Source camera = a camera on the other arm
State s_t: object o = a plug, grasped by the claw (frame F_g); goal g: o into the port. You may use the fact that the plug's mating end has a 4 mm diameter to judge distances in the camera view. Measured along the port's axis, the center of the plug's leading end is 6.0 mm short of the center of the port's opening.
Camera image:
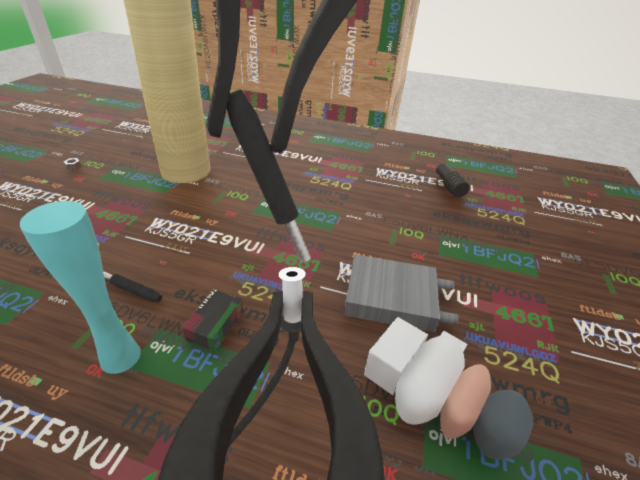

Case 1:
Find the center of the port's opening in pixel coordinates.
(292, 274)
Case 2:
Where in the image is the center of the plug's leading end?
(305, 259)
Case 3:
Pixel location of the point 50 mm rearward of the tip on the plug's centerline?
(246, 124)
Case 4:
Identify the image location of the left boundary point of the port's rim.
(285, 274)
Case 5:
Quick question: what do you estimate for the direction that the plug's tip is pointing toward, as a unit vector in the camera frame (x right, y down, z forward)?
[0.33, 0.80, 0.51]
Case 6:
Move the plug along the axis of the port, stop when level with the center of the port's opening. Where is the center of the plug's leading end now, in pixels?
(305, 274)
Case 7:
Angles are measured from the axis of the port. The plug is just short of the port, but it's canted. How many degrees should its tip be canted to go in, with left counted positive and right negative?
+19°
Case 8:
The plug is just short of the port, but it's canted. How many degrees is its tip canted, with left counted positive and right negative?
-19°
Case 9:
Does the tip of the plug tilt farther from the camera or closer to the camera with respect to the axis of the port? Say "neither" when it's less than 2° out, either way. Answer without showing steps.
Farther
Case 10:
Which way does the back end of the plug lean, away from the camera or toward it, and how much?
Toward the camera, 6 degrees.
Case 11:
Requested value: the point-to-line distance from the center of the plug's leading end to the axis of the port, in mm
5 mm
